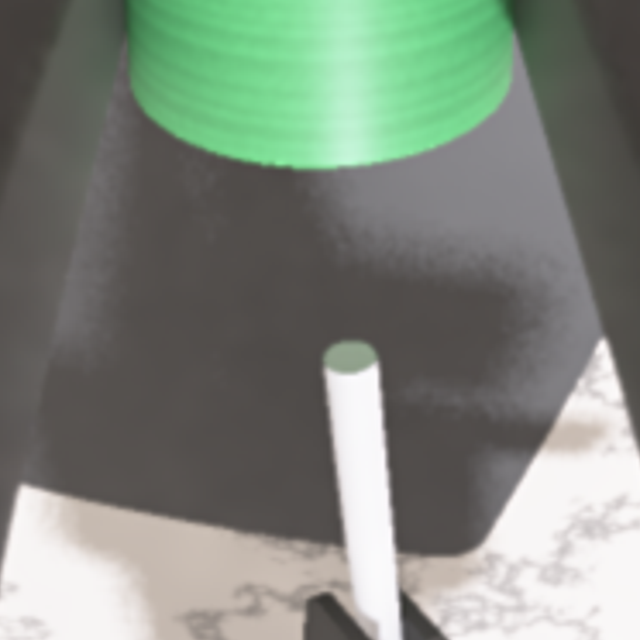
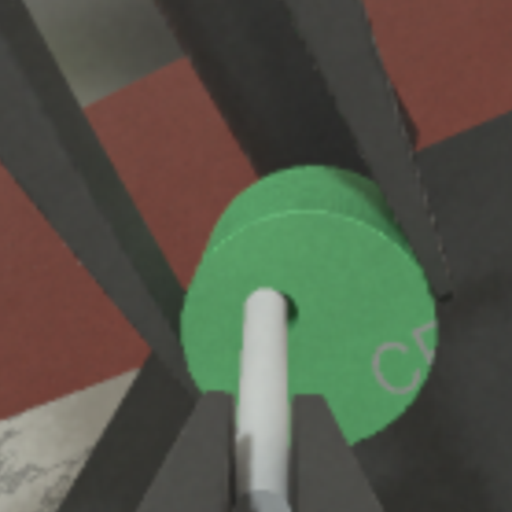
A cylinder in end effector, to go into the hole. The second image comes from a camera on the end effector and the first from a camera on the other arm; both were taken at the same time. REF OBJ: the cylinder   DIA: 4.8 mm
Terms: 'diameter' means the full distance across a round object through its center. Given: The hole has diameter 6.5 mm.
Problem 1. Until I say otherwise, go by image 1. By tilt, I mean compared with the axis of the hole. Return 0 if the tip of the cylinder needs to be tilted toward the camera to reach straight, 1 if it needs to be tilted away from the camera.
1

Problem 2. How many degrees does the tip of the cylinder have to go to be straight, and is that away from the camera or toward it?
2°, away from the camera

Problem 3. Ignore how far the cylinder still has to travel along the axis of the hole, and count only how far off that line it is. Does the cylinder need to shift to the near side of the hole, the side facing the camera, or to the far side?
far

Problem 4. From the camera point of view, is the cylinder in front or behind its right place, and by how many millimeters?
In front, 7.9 mm

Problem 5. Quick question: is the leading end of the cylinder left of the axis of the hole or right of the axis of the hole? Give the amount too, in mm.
4.8 mm right

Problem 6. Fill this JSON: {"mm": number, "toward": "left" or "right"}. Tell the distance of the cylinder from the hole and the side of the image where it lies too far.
{"mm": 4.8, "toward": "right"}

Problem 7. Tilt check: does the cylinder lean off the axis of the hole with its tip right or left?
left

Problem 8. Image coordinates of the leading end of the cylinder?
(350, 358)

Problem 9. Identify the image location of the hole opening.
(289, 92)

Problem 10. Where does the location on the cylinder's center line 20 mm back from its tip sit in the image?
(364, 492)

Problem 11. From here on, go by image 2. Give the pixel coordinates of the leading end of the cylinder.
(265, 308)

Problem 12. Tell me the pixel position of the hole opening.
(274, 314)

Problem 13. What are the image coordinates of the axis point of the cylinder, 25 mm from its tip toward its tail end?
(263, 388)

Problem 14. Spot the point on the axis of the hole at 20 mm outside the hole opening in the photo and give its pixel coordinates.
(263, 366)

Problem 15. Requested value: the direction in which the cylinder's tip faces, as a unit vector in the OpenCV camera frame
[-0.05, -0.17, 0.98]

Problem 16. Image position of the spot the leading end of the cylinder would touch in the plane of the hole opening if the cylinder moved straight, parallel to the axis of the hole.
(279, 249)

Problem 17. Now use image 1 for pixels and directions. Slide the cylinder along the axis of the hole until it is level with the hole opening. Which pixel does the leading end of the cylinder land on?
(346, 136)

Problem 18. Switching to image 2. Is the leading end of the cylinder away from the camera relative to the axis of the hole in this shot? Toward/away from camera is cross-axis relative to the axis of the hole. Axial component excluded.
no
